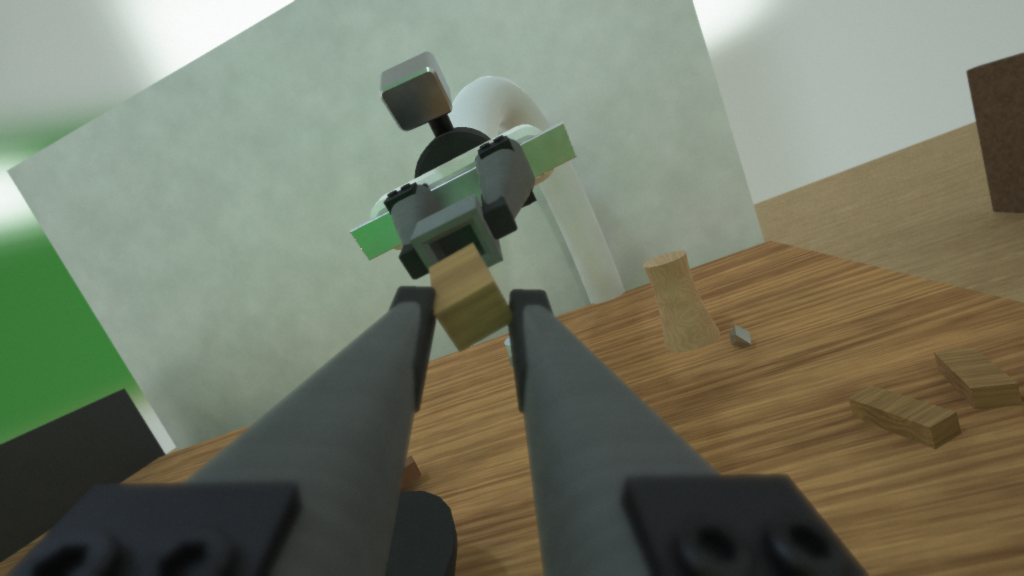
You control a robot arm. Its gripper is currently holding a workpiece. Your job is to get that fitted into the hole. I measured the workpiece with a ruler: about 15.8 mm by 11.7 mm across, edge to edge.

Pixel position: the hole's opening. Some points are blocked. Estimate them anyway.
[457, 250]
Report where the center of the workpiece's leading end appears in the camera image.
[460, 270]
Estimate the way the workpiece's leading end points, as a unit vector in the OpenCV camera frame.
[-0.22, -0.34, 0.91]
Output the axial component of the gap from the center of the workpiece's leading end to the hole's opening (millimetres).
17.3
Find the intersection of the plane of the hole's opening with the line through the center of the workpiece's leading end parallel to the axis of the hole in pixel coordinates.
[461, 252]
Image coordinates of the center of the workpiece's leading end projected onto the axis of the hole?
[456, 268]
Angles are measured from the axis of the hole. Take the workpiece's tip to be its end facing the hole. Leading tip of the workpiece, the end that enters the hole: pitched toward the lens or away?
Away
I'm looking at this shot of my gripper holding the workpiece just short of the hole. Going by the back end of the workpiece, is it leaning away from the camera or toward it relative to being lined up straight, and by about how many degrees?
Toward the camera, 5°
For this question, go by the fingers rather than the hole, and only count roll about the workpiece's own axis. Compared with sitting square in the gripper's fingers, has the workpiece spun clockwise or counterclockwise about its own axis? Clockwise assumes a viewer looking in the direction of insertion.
Counterclockwise
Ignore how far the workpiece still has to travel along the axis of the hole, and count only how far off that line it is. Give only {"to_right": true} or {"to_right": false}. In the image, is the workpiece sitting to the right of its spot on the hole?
{"to_right": true}
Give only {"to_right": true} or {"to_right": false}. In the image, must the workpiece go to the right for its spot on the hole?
{"to_right": false}
